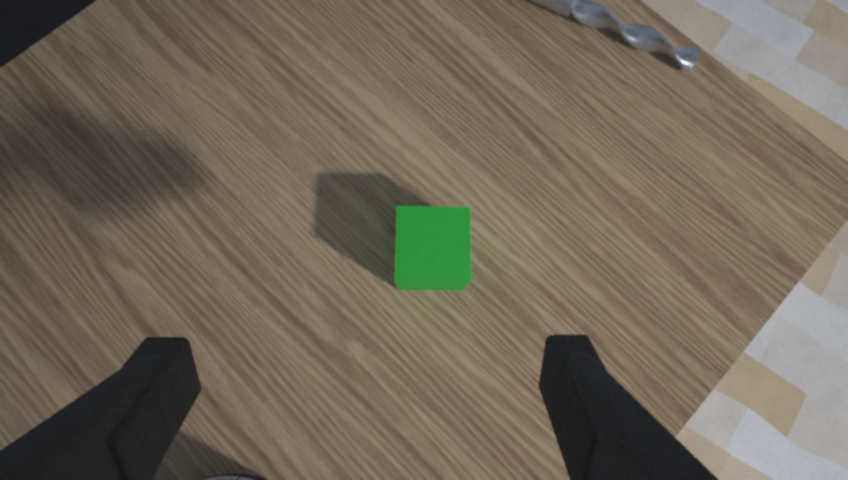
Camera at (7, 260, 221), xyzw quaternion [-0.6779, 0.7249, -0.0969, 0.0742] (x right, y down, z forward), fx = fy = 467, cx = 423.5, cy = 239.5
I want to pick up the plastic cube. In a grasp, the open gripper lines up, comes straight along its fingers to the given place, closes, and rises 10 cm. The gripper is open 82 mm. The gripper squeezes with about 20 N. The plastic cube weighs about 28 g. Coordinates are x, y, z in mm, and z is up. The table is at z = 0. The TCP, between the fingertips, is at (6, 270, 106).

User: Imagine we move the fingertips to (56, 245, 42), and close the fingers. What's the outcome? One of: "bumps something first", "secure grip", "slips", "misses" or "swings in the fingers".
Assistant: misses

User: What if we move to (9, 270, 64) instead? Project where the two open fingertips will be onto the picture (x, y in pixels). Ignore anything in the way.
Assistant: (255, 350) and (505, 348)

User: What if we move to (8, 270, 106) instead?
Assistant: (197, 351) and (539, 349)
